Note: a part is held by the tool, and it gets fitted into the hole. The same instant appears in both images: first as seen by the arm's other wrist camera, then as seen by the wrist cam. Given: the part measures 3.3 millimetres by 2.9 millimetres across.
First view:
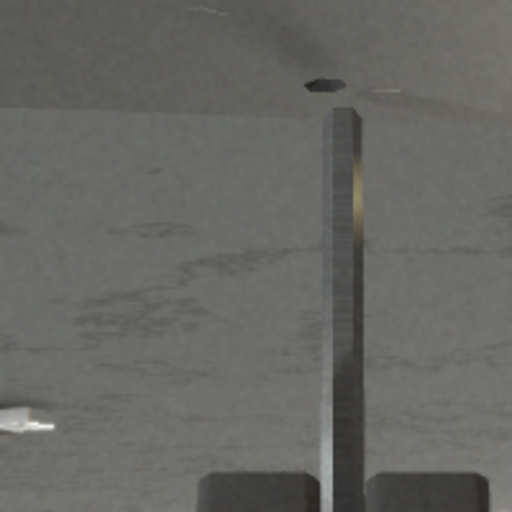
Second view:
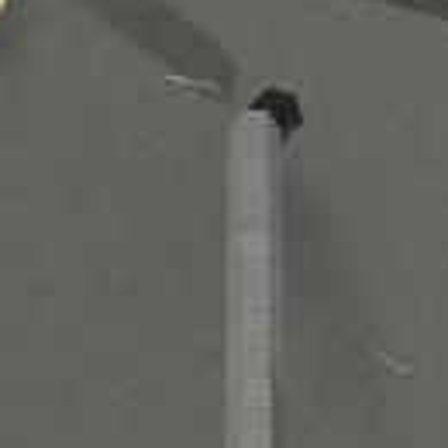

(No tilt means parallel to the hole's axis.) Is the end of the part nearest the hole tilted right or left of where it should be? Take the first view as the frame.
right
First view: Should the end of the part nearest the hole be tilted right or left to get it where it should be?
left
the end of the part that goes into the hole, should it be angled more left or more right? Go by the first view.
left
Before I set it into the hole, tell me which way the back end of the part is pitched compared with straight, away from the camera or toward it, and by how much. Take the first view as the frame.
Toward the camera by 19.9°
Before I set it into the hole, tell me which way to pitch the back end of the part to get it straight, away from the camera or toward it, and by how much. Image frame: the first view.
Away from the camera by 19.9°
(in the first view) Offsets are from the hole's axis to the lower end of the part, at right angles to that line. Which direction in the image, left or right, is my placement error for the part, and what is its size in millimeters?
Right, 1.4 mm
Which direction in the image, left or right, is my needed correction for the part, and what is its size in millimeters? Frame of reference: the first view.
Left, 1.4 mm
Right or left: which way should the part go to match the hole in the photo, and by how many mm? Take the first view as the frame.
Left, 1.4 mm
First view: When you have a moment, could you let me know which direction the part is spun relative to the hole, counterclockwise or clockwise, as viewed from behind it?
Counterclockwise
